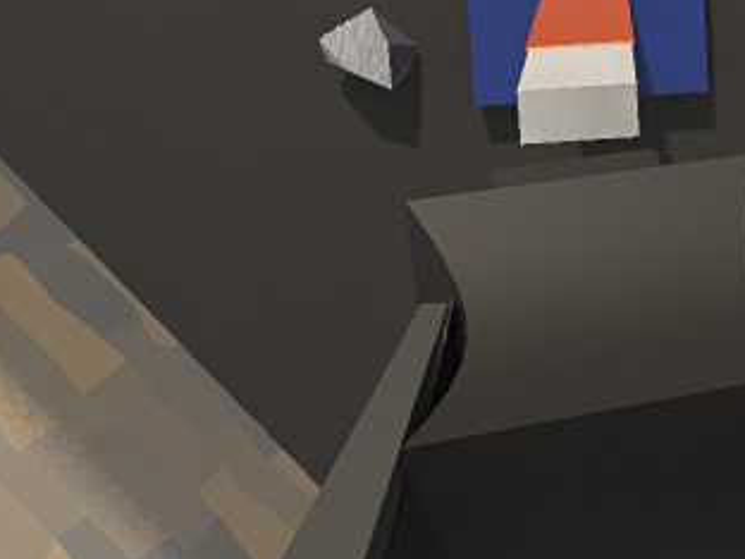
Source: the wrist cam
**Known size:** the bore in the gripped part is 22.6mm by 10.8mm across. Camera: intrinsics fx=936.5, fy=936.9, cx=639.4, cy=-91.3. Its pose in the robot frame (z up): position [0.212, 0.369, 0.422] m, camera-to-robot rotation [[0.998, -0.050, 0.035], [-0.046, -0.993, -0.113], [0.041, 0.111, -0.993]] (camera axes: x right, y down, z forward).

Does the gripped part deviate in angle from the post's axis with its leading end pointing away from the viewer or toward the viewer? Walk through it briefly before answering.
Leading end at (575, 195)
50 mm back along its center line: (643, 494)
If it were straight, that would be at (562, 391)
The difference has a component of 117.8 px away from the viewer
At about 8.61 px/mm, that's 117.8 / 8.61 = 13.7 mm
Its rear end leans asin(13.7 / 50) = 16° that way, so its leading end points toward the viewer
Final answer: Toward

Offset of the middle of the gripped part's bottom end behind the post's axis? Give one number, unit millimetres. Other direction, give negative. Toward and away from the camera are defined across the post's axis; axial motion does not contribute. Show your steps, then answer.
Leading end at (575, 195), post at (578, 113)
Gap along the axis ≈ 27.8 mm
Pushed straight on, it lands at (579, 134)
Its miss has a component of 20.5 px away from the viewer
Scale that way ≈ 5.16 px/mm
Offset = 20.5 / 5.16 = 4.0 mm
Final answer: 4.0

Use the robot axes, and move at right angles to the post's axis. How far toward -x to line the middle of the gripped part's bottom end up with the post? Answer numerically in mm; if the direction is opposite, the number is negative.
0.0

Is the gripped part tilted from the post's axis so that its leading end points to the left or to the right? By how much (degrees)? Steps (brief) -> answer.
Leading end at (575, 195)
50 mm back along its center line: (643, 494)
If it were straight, that would be at (562, 391)
The difference has a component of 90.6 px to the right
At about 9.23 px/mm, that's 90.6 / 9.23 = 9.8 mm
Its rear end leans asin(9.8 / 50) = 11° that way, so its leading end points to the left
Final answer: 11 degrees left

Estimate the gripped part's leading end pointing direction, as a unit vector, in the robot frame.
[-0.16, 0.30, -0.94]

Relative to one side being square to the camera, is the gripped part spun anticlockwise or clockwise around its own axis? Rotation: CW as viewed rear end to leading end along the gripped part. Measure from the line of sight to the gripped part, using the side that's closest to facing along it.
Clockwise

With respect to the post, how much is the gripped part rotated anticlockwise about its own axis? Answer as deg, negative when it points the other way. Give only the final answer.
-1

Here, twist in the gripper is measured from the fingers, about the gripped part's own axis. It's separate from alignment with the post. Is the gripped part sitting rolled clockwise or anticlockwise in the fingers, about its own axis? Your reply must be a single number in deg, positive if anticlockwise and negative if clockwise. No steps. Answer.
0
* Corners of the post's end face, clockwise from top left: (517, 90), (636, 82), (639, 136), (521, 144)
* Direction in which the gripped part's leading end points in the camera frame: [-0.21, -0.39, 0.90]
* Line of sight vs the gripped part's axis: 41 degrees
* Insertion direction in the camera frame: [-0.04, -0.11, 0.99]
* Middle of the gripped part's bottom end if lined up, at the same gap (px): (574, 171)
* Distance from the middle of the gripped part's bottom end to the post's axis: 4.0 mm
